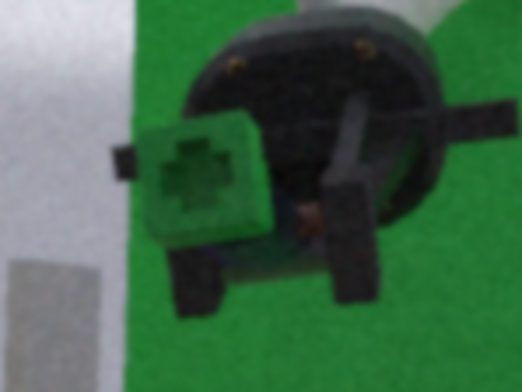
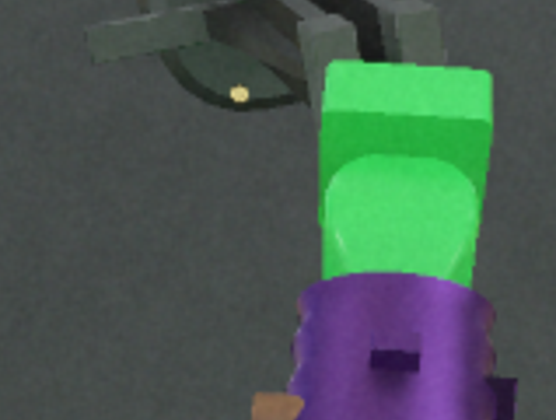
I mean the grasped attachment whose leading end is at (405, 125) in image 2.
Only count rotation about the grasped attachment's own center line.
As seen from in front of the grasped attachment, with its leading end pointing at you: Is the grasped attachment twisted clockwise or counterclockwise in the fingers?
Counterclockwise
